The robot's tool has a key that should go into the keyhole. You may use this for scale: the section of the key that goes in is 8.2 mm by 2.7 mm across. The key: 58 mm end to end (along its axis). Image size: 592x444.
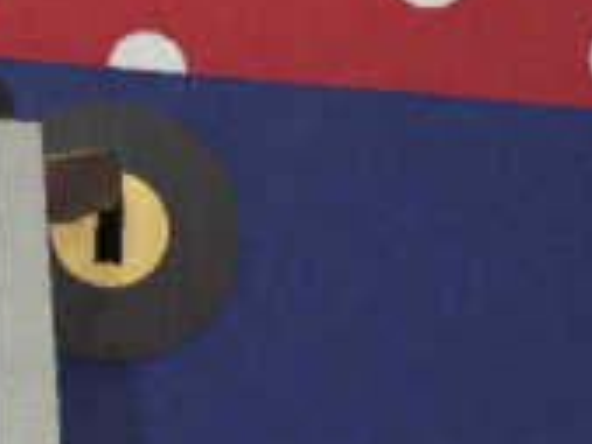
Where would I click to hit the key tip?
(110, 183)

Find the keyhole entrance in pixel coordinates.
(109, 228)

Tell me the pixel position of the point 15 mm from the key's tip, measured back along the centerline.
(66, 193)

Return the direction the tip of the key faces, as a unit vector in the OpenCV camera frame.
[0.43, -0.08, 0.90]

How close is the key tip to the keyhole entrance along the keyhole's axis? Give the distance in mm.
Can't tell exactly from nearly end-on: roughly 0 to 19 mm. A look from the side would settle it.

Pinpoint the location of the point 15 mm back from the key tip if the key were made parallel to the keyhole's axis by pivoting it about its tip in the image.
(133, 152)

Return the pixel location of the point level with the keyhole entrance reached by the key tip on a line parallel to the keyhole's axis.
(97, 202)

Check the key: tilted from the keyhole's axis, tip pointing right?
yes

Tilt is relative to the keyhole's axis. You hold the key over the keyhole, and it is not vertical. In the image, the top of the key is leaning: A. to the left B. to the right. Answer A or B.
A

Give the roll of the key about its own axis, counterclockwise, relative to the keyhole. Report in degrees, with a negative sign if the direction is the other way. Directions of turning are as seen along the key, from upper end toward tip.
+1

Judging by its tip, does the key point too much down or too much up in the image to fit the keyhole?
up

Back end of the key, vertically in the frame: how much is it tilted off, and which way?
15°, down

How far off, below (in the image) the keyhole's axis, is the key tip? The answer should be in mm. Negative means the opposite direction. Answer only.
-3

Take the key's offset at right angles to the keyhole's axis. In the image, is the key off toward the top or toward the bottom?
Top
